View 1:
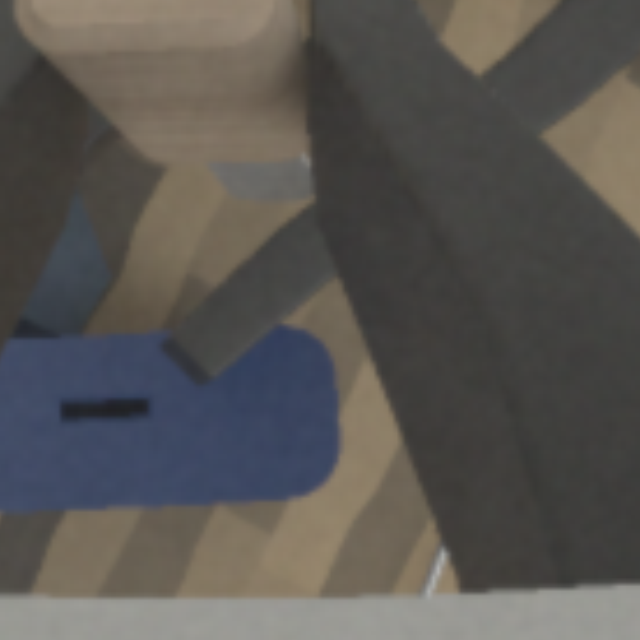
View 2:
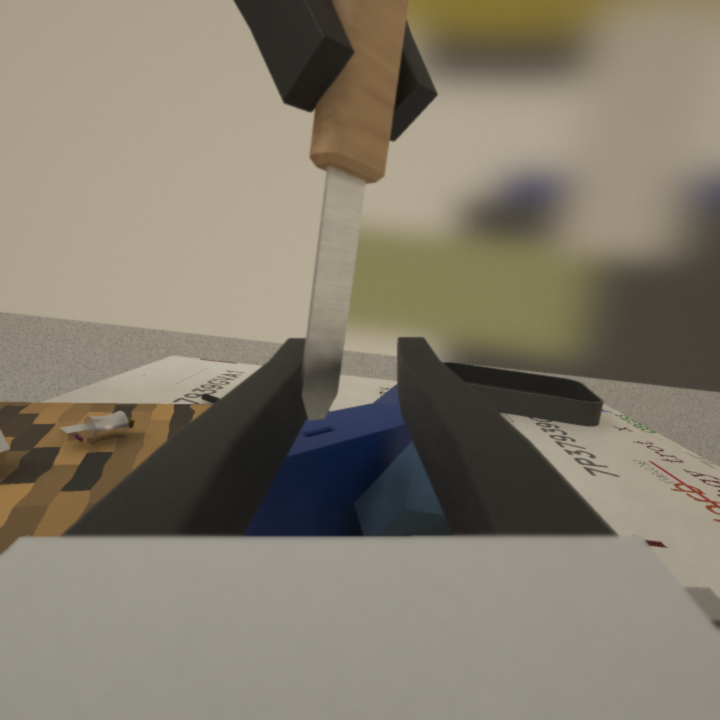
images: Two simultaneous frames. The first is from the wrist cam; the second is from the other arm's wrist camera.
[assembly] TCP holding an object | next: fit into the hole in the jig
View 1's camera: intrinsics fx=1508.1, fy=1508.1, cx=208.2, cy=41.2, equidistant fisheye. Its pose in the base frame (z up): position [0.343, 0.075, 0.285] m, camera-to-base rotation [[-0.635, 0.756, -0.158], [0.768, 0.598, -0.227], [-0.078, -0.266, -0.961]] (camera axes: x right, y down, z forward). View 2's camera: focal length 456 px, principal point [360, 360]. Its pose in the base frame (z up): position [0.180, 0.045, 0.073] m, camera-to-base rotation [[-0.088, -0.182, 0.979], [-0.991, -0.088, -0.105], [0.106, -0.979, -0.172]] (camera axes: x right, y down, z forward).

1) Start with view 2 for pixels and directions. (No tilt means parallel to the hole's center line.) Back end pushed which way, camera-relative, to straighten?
Toward the camera.
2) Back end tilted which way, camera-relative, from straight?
Away from the camera.
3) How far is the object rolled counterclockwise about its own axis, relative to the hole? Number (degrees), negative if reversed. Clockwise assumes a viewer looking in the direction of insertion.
-3
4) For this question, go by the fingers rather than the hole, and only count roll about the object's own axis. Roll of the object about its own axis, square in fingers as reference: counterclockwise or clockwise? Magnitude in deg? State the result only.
0°
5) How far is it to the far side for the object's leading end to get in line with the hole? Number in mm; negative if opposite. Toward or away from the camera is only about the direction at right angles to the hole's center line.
48.4
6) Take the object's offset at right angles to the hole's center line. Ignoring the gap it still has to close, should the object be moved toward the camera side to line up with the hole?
No
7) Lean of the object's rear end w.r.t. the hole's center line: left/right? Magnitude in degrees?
2° right
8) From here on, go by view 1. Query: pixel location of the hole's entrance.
[103, 408]
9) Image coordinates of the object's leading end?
[280, 199]
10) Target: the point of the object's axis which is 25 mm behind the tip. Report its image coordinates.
[265, 176]
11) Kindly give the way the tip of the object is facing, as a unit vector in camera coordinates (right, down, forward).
[0.14, 0.25, 0.96]
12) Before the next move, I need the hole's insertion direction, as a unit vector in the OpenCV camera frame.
[0.08, 0.27, 0.96]
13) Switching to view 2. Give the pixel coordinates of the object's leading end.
[315, 419]
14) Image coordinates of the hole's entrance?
[319, 431]
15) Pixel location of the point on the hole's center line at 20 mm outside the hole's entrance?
[324, 385]
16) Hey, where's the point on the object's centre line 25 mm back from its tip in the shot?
[326, 338]
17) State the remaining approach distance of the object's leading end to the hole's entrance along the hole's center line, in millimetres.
20.6 mm
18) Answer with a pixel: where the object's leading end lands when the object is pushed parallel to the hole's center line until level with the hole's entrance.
[310, 482]
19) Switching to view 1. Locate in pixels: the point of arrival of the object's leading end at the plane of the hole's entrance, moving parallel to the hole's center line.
[283, 217]
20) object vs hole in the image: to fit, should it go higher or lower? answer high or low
low
